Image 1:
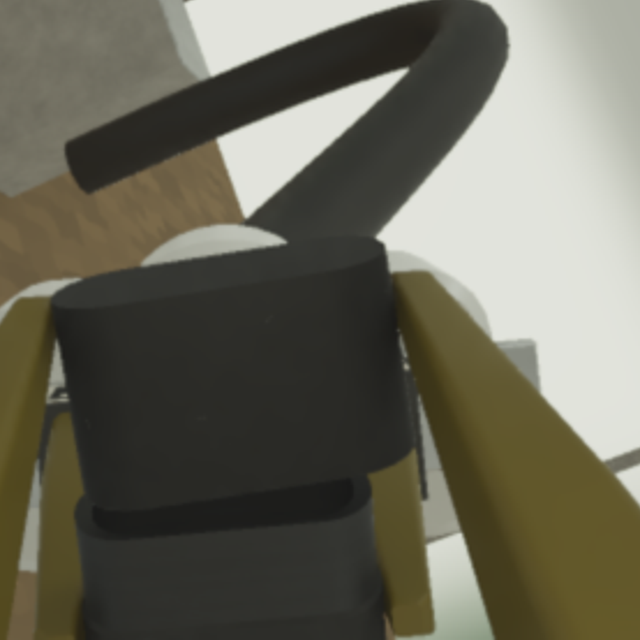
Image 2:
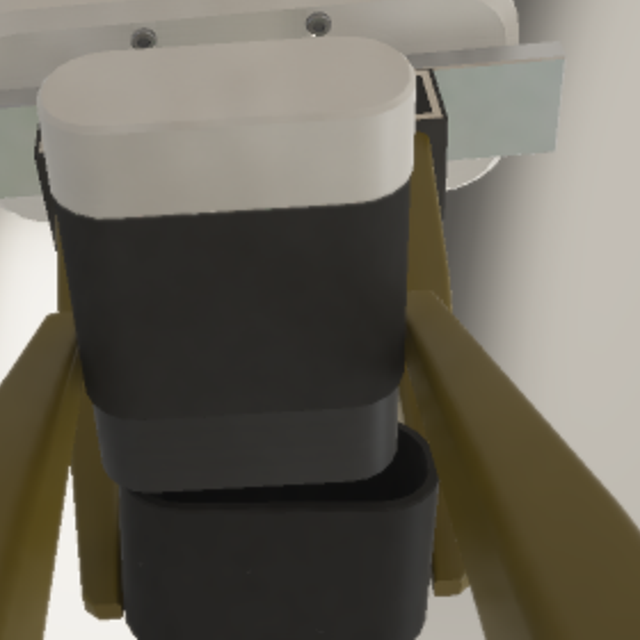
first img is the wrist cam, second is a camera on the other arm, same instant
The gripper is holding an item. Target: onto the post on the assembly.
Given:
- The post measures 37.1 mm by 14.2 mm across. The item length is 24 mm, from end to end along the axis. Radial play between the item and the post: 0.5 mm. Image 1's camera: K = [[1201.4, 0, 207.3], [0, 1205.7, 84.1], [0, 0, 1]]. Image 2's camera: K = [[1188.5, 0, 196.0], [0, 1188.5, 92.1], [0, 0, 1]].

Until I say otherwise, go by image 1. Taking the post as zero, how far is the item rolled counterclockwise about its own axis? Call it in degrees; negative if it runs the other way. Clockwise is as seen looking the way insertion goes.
0
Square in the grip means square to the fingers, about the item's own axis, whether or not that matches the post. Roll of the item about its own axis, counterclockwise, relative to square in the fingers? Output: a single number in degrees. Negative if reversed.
0
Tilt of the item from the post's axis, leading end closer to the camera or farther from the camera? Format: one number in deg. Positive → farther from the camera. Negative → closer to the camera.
-9
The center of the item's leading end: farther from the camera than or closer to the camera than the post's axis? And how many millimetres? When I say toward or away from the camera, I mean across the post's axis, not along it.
Closer, 1.0 mm
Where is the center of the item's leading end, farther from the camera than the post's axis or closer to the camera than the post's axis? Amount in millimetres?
Closer, 1.0 mm
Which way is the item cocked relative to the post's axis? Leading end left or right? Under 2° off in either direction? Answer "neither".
Right
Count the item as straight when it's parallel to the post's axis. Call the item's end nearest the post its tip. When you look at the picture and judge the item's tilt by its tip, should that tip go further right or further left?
The tip should go further left.
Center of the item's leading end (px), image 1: (249, 463)
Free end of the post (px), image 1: (222, 497)
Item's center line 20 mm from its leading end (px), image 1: (223, 304)
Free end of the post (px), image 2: (248, 440)
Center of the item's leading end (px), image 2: (278, 459)
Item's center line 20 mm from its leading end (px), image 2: (274, 577)
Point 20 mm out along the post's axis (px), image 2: (254, 543)
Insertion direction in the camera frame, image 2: [-0.07, -0.84, -0.53]
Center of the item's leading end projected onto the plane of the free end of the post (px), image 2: (277, 433)
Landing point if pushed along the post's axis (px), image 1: (252, 498)
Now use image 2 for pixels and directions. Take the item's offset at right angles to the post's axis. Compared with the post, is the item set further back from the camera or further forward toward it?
Further back
